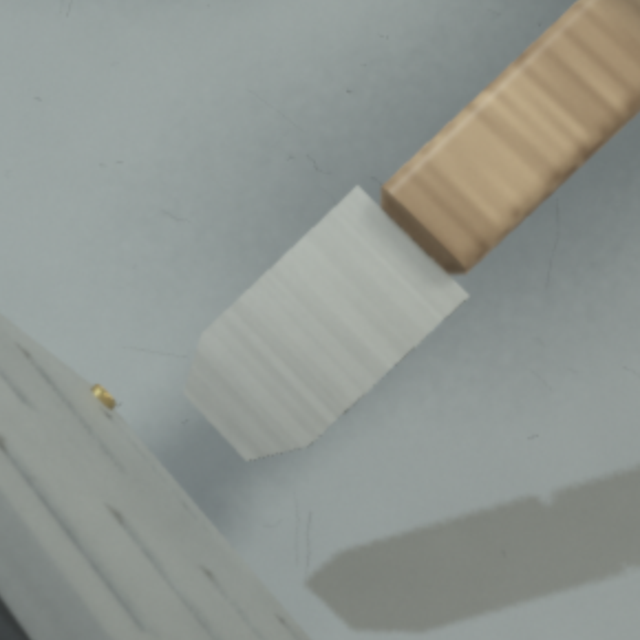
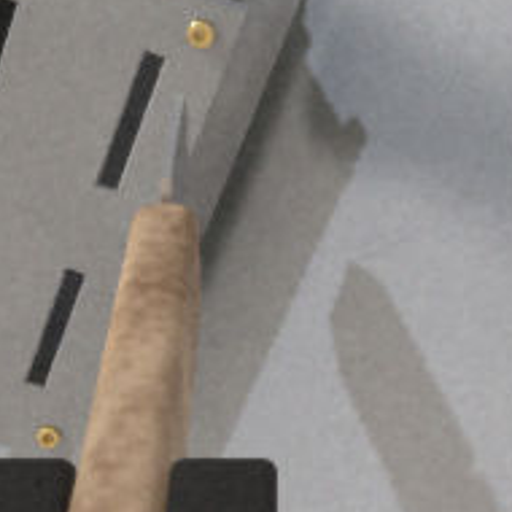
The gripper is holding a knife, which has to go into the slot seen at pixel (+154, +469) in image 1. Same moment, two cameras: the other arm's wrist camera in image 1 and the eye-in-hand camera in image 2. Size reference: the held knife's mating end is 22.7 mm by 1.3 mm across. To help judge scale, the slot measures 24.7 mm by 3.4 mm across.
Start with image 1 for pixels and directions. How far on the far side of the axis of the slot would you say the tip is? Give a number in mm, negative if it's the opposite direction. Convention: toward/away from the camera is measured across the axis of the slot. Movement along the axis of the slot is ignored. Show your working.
Image 1: tip at (214, 427), slot at (154, 469)
Image 2: tip at (185, 146), slot at (130, 123)
Let g be the gap along the axis, d the offset away from image 1's camera, and s the offset downward in image 1
s ≈ 1.7 mm
In image 1 it looks 10.6 mm out along the axis: 0.99 g + 0.1 d = 10.6
In image 2 it looks 9.2 mm across the axis (right is positive): 0.89 d + 0.46 s = 9.2
Solving: g = 9.8 mm, d = 9.5 mm
Answer: 9.5
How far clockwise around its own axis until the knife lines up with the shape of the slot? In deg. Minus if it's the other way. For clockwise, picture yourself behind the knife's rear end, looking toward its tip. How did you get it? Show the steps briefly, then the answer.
Across its tip, its midline runs from (183, 393) to (246, 461)
Matched to the slot, that would run from (188, 397) to (242, 458)
So it's rolled about 22° counterclockwise
Answer: 22
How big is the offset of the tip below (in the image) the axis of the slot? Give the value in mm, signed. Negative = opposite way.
1.7
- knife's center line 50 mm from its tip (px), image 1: (469, 187)
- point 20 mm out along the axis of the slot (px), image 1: (257, 370)
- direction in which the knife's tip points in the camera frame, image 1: [-0.72, 0.69, 0.08]
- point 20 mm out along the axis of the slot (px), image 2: (116, 170)
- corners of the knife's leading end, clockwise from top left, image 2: (182, 104), (186, 104), (189, 186), (185, 186)
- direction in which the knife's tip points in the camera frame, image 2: [0.00, -0.47, 0.88]
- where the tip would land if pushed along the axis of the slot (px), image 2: (189, 124)
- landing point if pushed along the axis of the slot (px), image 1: (167, 472)
